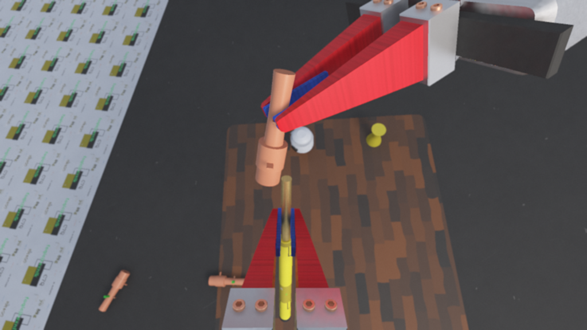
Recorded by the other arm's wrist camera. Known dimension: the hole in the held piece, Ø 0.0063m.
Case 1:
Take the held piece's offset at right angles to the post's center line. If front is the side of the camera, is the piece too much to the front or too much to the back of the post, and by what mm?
Too much to the front, 4.8 mm.

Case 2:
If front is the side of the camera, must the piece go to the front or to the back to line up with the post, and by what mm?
To the back, 4.8 mm.

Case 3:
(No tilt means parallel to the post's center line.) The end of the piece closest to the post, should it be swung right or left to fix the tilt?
It should be swung right.

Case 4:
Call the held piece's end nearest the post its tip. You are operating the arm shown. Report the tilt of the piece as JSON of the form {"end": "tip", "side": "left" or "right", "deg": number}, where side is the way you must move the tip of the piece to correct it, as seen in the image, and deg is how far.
{"end": "tip", "side": "right", "deg": 9}

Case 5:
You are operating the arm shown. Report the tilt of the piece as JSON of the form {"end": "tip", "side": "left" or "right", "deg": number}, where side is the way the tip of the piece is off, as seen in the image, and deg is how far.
{"end": "tip", "side": "left", "deg": 9}

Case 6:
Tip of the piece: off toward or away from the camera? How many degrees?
Toward, 4°

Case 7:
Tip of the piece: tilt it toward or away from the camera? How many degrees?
Away, 4°

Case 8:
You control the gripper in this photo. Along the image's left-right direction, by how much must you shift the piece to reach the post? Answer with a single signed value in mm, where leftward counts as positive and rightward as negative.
-10.3 mm

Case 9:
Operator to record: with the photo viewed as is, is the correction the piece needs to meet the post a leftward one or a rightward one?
Rightward
